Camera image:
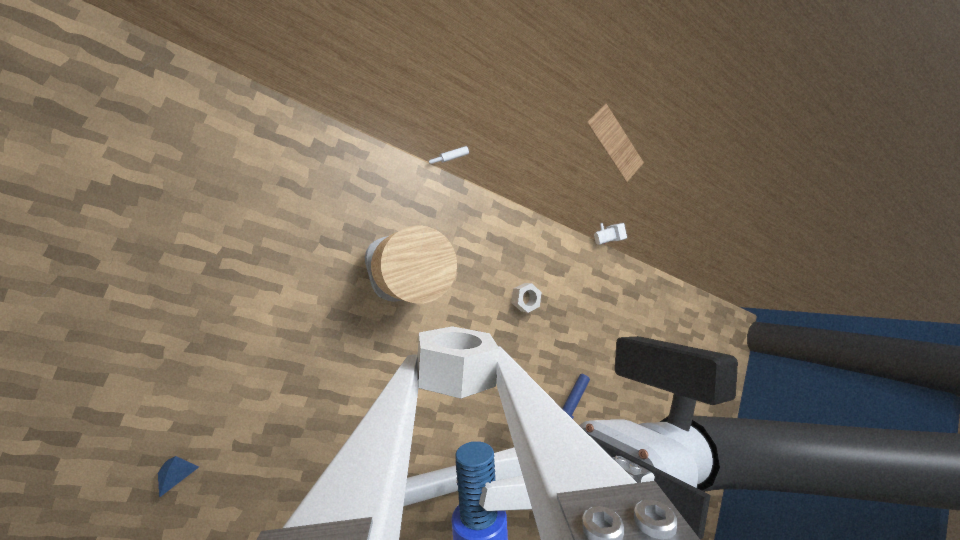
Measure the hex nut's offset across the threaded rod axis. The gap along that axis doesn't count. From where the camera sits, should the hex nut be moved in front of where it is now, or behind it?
behind
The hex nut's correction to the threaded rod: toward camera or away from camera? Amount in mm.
Away from camera, 14.0 mm.
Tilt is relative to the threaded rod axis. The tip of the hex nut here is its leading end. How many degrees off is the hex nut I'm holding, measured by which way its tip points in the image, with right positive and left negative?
-8°
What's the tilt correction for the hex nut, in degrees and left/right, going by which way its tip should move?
8° right
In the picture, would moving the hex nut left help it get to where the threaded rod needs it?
No
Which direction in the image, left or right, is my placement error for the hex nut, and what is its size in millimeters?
Left, 5.2 mm
